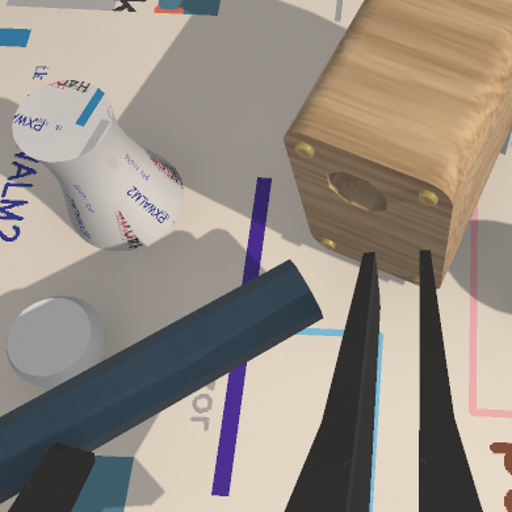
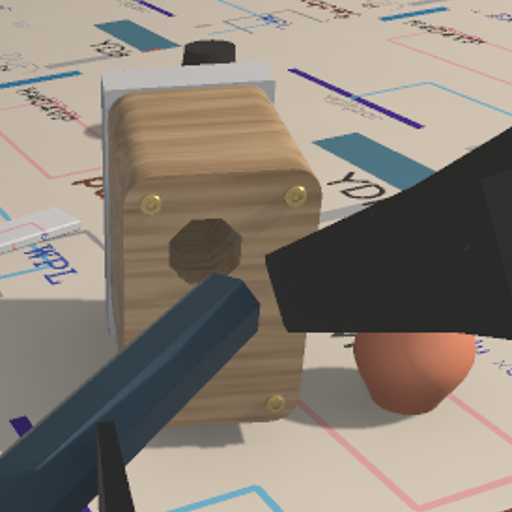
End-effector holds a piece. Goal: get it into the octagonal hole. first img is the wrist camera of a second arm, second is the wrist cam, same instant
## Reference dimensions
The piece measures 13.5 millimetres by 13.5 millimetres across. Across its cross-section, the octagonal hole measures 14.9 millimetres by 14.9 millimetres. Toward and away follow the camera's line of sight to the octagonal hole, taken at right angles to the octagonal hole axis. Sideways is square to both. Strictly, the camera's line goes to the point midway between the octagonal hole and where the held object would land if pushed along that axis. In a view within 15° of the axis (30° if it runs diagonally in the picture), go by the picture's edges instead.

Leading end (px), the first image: (306,288)
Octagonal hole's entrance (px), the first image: (356,192)
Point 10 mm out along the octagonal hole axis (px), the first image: (338,228)
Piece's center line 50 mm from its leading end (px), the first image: (84,413)
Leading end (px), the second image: (225,308)
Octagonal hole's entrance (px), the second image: (205,252)
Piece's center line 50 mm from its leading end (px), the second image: (81,443)
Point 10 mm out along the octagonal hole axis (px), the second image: (211,274)
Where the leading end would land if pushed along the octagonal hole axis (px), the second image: (206,248)
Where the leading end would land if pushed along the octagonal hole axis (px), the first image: (357,191)

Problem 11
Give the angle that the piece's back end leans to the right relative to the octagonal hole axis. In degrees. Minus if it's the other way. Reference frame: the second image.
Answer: -32

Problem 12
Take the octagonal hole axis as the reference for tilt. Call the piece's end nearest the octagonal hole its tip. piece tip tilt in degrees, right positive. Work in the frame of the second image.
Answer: 32

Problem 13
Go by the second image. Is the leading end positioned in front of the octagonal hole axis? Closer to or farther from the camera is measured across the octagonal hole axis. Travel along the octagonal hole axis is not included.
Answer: Yes

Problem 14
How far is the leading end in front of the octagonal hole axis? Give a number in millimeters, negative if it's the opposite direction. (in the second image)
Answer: 0.7
